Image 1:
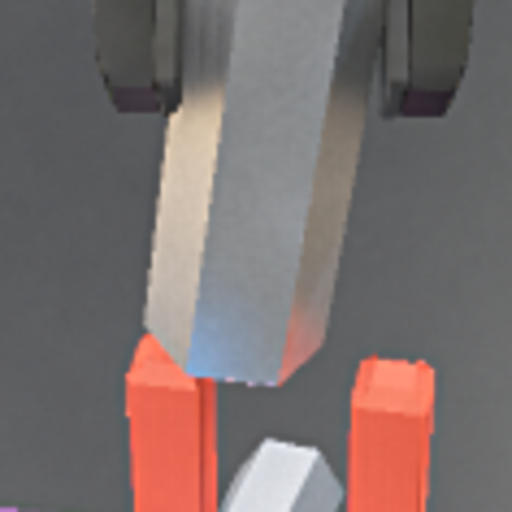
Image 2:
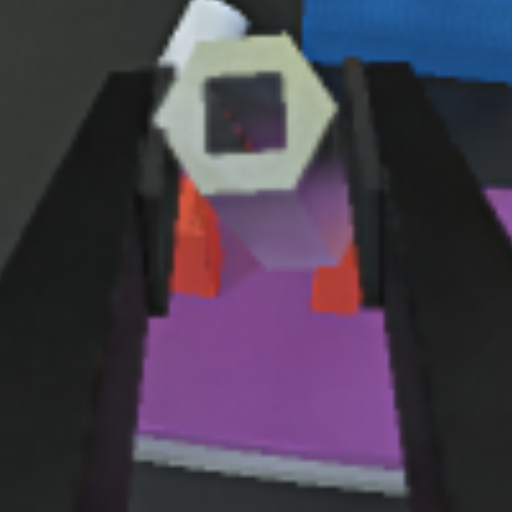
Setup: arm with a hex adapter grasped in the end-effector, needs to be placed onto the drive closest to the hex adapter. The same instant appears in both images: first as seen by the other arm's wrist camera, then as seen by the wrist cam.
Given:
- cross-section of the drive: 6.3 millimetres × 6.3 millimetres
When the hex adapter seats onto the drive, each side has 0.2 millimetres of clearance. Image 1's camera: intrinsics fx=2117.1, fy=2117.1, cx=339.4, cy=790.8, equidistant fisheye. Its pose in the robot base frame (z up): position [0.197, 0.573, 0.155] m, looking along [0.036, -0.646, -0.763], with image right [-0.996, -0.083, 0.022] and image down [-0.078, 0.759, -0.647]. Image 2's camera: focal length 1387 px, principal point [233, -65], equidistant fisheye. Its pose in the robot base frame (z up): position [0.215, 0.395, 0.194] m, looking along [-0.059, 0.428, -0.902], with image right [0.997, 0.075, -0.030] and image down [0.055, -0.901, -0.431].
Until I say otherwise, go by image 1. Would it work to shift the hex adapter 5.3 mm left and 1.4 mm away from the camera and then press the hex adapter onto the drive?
Not yet. Tilt the hex adapter's top 7.7 degrees left and 2.0 degrees toward the camera, pivoting on its bottom. Twist it 9.5 degrees clockwise, as seen from its top. Then make that move, and push it straight on.
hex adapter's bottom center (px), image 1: [233, 337]
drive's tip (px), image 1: [170, 350]
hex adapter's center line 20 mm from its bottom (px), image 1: [265, 131]
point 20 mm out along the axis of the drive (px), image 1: [162, 151]
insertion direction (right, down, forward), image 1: [-0.02, 0.65, 0.76]
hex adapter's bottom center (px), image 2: [300, 209]
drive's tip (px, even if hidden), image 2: [349, 223]
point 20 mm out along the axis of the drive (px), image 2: [360, 174]
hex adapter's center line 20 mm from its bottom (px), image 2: [276, 168]
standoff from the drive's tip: 2.2 mm
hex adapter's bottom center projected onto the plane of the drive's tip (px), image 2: [300, 214]
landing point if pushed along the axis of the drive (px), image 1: [233, 358]
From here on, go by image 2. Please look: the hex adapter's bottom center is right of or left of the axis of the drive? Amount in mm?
left, 5.4 mm
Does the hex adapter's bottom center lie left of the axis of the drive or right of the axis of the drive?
left
